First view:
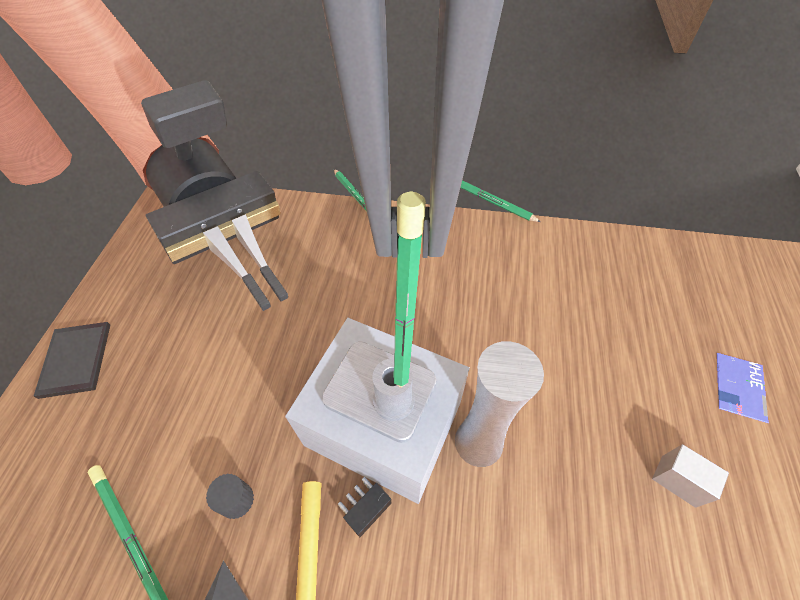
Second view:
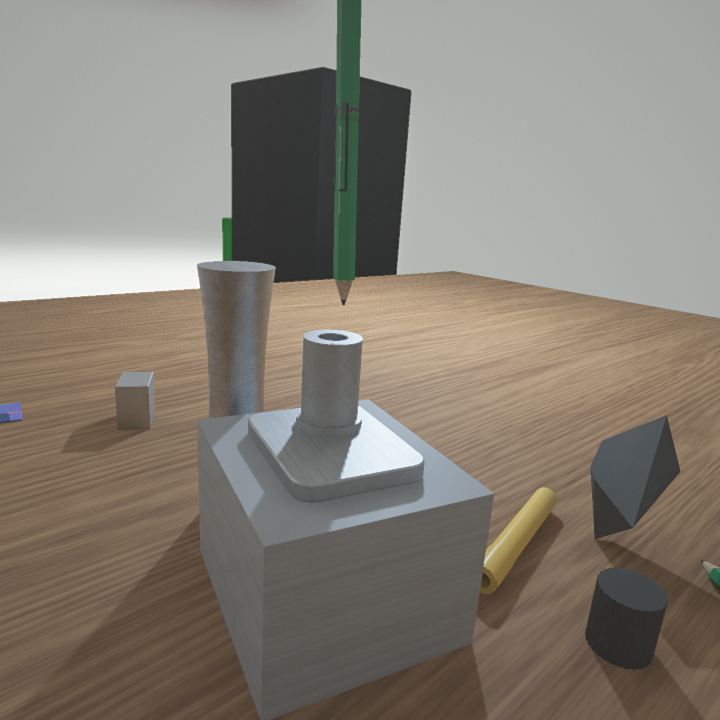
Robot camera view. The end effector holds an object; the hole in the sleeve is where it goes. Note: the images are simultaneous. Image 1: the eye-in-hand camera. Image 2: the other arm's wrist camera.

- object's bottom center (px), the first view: [400, 387]
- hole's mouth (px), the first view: [392, 376]
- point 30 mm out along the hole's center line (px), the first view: [391, 353]
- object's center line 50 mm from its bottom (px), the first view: [403, 345]
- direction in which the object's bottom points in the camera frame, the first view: [-0.02, 0.58, 0.81]
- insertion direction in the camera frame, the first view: [0.02, 0.57, 0.82]
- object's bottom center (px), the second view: [343, 305]
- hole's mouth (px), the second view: [333, 336]
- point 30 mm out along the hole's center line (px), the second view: [336, 263]
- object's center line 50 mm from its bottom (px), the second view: [345, 183]
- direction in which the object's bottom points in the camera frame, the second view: [-0.03, 0.96, 0.28]
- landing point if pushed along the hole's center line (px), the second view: [342, 330]
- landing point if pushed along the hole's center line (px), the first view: [400, 394]

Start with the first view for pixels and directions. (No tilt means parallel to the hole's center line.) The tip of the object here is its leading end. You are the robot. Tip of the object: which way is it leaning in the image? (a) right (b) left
b

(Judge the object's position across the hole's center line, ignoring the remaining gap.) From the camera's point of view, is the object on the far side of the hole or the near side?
The near side

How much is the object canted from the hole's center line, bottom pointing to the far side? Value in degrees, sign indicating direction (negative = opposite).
-1

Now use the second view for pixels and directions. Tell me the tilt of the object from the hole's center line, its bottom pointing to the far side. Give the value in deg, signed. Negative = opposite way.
-1
